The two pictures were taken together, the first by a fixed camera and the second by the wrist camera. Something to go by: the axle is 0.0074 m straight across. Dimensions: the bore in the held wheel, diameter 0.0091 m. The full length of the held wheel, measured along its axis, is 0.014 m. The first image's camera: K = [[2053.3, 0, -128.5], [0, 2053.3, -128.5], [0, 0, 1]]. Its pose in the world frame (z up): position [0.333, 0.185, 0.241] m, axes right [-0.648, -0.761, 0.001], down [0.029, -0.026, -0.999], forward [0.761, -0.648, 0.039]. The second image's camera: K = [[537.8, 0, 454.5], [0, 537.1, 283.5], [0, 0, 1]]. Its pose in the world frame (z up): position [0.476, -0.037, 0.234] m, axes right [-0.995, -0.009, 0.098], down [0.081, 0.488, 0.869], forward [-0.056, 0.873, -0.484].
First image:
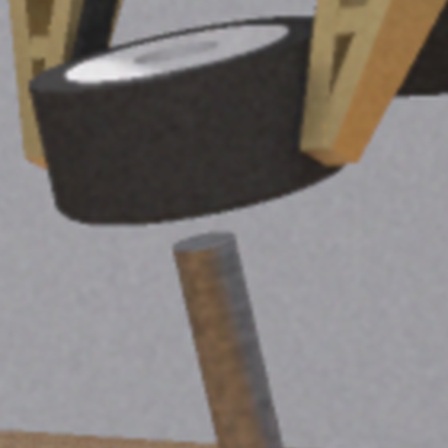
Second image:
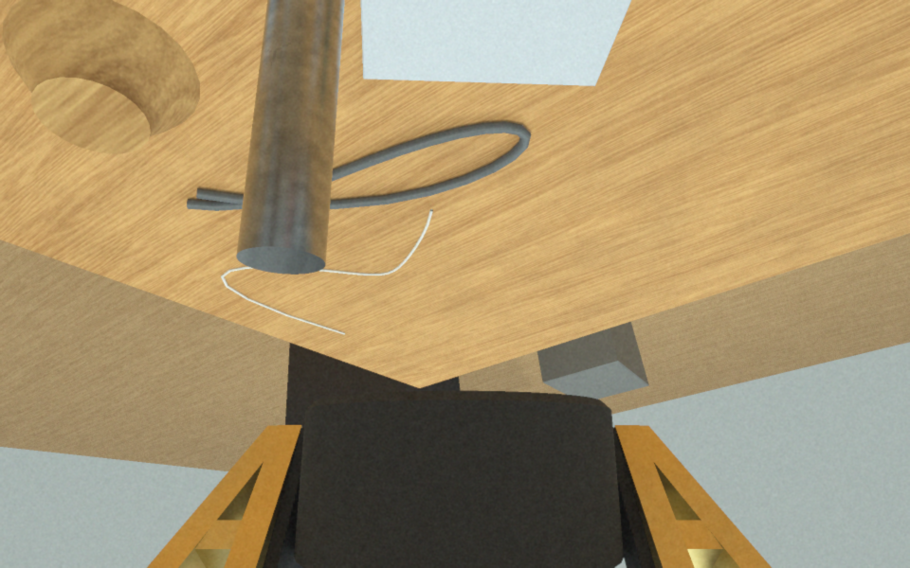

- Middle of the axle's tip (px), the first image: [203, 241]
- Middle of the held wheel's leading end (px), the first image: [205, 183]
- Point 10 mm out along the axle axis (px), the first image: [184, 156]
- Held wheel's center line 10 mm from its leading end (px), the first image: [184, 90]
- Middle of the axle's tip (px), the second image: [281, 261]
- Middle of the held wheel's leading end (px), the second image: [458, 404]
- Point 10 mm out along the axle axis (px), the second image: [270, 378]
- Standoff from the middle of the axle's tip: 11 mm
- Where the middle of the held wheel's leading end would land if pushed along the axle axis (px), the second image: [458, 304]
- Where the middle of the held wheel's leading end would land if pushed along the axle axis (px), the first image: [229, 286]

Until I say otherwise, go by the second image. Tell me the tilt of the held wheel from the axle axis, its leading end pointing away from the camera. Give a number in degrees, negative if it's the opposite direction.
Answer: 0.4

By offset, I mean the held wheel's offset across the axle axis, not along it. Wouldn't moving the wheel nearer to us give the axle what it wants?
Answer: Yes

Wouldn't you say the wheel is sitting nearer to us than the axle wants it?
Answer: No

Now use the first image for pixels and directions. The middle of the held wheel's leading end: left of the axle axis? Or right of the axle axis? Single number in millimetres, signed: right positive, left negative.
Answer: 2
